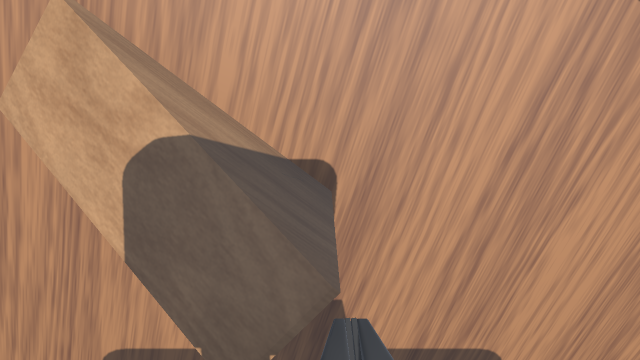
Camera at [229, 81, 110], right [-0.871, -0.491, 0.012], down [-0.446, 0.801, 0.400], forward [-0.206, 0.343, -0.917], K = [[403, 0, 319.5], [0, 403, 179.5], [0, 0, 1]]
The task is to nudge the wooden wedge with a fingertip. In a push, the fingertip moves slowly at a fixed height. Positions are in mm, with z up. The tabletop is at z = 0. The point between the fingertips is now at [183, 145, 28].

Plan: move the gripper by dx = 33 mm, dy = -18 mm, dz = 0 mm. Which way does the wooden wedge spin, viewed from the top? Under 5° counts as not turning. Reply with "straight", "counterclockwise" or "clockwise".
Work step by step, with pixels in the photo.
The push goes from [350, 324] to [268, 219].
In the photo, it goes mostly up.
The center of mass is at [199, 198]. Projected to the push's height, it's at [186, 220].
The push's line passes right of the center of mass.
Pushing up, right of the center of mass, turns it counterclockwise.
Answer: counterclockwise

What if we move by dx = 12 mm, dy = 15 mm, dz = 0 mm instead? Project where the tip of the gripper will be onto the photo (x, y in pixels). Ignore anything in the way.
[285, 345]

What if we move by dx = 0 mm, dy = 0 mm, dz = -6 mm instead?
[348, 309]

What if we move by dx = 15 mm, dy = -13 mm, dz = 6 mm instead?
[324, 283]
